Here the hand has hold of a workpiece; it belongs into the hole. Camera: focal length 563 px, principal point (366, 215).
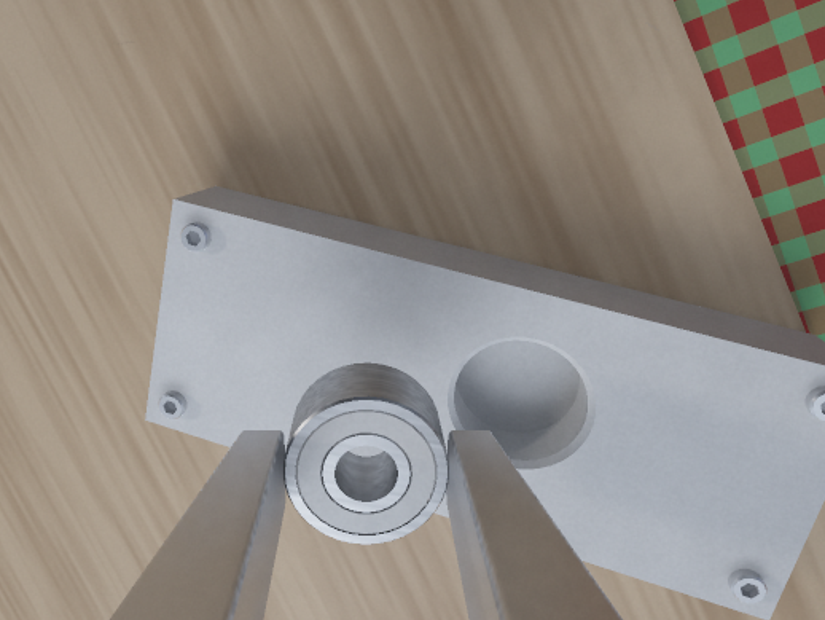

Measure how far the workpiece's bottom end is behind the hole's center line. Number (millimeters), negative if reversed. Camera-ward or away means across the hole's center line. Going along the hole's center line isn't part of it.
-1.7
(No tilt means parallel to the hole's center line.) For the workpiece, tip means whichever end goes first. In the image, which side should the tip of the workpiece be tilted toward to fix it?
Right
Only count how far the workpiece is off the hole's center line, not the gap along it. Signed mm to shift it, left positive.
-22.7 mm
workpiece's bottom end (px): (366, 431)
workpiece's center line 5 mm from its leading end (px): (366, 453)
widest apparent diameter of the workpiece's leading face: 148 px
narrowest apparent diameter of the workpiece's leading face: 132 px
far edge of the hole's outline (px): (512, 462)
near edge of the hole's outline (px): (527, 343)
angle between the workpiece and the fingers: 0 degrees
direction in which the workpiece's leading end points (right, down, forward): [0.00, -0.20, 0.98]
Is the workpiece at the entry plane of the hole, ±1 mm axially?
no
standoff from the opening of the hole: 17.5 mm
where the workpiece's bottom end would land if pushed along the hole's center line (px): (386, 374)
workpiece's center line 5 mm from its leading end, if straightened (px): (359, 452)
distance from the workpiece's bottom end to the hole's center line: 22.7 mm
